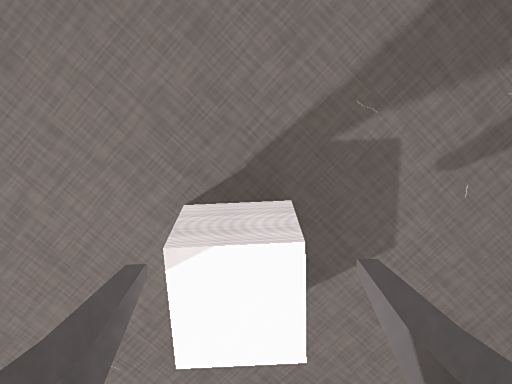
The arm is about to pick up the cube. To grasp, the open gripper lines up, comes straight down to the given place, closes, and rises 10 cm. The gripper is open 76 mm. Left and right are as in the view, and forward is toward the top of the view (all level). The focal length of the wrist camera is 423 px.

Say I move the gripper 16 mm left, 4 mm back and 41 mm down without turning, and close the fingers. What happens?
It's held firmly, and lifts cleanly.
